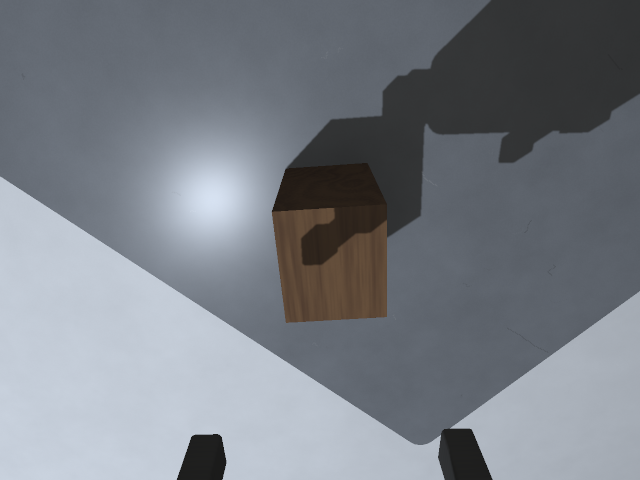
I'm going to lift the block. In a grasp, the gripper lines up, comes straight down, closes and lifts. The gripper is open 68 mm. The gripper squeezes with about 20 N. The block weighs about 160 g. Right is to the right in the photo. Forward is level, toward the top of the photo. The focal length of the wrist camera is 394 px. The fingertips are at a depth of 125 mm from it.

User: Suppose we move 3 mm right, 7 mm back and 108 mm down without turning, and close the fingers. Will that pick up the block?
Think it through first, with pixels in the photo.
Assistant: Open fingertips: (272, 289) and (390, 286)
Their height above the table: 55 mm
Way in: clear.
The fingers overlap it by 25 mm from their tips.
Width at the pads: 52 mm
Once gripped, the pads press on it head-on.
Weight: about 160 g
Center of mass: (330, 234), 29 mm horizontally from the middle of where it's gripped
The pads can hold that.
Answer: Yes.

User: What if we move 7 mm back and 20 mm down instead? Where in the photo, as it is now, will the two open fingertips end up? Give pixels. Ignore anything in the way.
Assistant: (238, 414) and (422, 409)
